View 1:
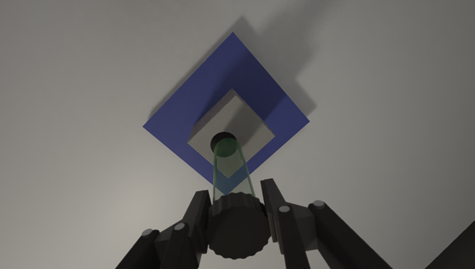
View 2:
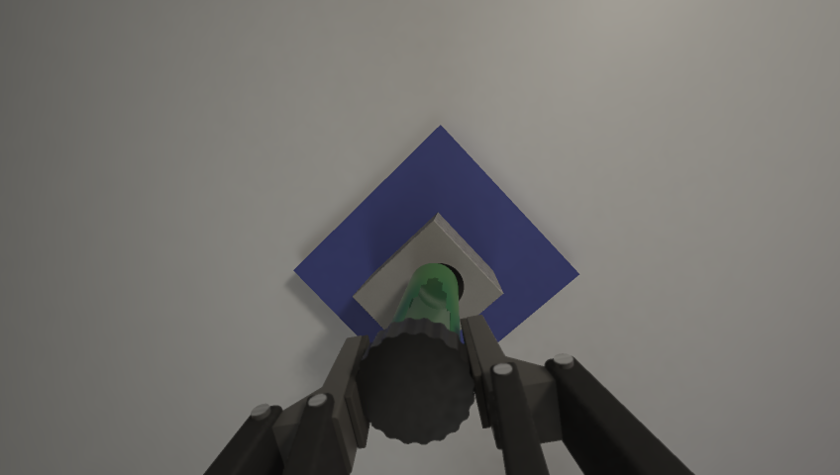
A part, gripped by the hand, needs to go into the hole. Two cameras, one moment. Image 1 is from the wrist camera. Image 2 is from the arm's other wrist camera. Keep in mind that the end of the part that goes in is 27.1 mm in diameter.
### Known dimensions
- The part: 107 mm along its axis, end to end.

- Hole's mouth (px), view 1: [224, 144]
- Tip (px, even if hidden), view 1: [228, 150]
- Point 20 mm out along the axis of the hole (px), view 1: [224, 152]
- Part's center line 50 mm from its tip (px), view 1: [231, 176]
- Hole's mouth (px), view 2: [440, 286]
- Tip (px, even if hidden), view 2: [433, 286]
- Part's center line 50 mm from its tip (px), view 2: [427, 317]
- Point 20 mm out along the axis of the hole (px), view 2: [438, 296]
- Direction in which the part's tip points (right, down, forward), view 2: [0.09, -0.14, 0.99]
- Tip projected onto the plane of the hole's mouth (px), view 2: [434, 282]
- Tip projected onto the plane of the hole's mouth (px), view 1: [227, 147]

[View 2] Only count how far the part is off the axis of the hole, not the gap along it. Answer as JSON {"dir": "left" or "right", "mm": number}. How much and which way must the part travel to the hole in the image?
{"dir": "right", "mm": 3.7}

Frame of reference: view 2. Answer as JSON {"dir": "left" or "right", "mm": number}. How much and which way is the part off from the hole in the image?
{"dir": "left", "mm": 3.7}

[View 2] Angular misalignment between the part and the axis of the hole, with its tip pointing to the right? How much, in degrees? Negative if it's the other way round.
0

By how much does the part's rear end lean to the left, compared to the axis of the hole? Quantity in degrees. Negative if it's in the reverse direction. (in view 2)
0

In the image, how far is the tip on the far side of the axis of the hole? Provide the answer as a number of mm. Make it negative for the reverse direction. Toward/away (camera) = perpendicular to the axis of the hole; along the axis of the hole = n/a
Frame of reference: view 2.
-2.1

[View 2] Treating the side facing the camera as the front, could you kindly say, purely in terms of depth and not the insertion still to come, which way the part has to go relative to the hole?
Toward the back
